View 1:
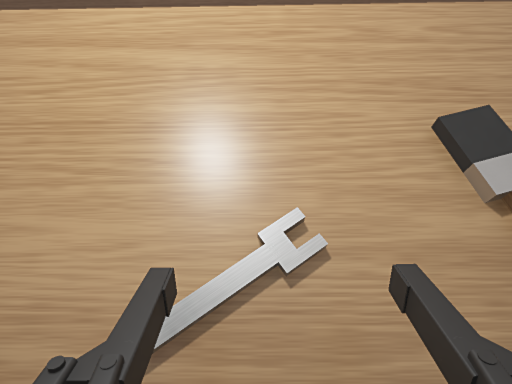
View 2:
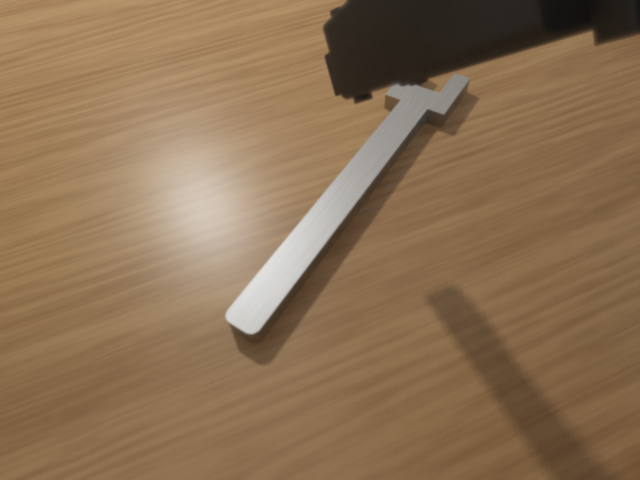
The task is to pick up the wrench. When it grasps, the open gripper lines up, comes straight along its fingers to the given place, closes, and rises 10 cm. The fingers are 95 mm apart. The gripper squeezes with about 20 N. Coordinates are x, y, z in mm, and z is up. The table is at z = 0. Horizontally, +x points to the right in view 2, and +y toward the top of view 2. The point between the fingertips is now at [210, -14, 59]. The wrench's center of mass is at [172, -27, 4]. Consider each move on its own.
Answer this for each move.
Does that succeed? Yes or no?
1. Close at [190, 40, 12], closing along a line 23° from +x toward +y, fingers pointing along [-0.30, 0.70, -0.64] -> No
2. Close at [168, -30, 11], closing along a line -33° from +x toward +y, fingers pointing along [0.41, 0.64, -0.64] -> Yes
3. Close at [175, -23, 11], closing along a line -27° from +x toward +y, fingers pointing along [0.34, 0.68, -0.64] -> Yes
